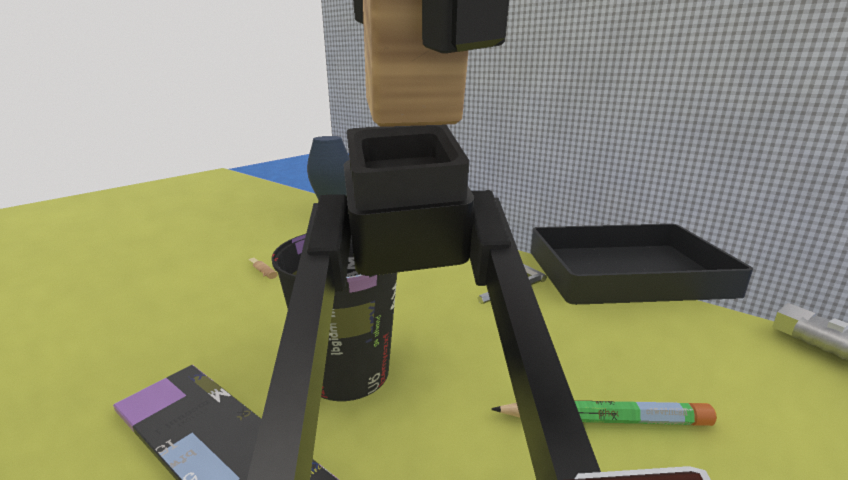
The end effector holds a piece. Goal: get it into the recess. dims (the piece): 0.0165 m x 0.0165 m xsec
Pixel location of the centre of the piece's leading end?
(411, 112)
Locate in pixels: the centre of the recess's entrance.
(403, 144)
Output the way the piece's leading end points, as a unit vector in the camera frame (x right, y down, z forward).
[-0.04, 0.82, 0.57]
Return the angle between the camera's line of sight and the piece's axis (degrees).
71.2°
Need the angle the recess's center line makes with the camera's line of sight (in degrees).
66.8°
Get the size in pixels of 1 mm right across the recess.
4.7
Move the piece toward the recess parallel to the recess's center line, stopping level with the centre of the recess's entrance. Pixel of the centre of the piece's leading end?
(412, 152)
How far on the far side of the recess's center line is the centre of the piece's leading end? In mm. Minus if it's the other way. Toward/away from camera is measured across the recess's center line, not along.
-4
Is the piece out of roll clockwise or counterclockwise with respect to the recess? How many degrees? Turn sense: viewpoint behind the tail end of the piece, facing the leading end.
counterclockwise, 0.4°
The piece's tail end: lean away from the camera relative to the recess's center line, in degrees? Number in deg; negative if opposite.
0.4
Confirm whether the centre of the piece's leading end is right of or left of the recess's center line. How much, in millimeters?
right, 2 mm
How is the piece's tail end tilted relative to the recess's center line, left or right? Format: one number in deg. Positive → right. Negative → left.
2.4
